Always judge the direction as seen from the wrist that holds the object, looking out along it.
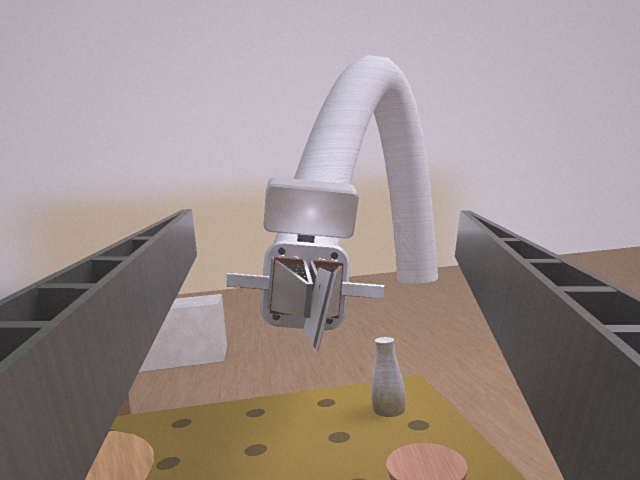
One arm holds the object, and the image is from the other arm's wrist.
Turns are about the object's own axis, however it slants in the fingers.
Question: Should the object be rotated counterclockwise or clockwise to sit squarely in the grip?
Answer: clockwise
